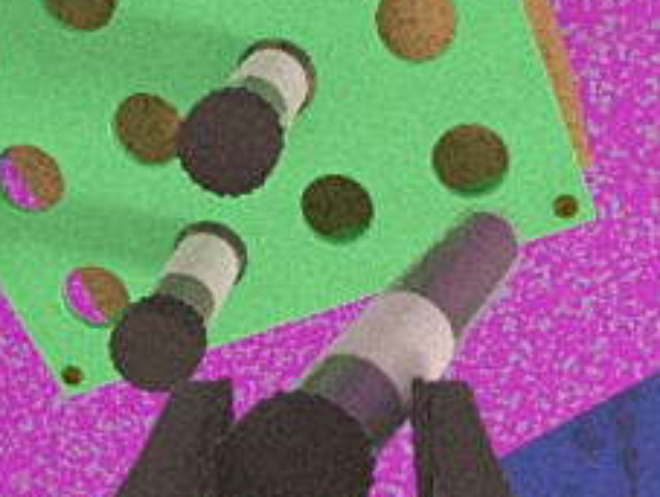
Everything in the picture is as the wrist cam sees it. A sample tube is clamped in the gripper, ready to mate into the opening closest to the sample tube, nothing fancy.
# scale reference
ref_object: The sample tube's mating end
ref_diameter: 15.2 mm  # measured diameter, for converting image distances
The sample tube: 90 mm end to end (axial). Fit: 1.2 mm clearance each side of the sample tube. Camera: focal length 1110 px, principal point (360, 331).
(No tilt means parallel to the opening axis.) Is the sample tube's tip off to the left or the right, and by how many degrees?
The right, 15.5°
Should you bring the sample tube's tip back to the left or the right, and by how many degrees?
The left, 15.5°
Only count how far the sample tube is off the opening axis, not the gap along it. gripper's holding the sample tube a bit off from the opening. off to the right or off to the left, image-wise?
to the right
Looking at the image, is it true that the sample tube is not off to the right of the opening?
No
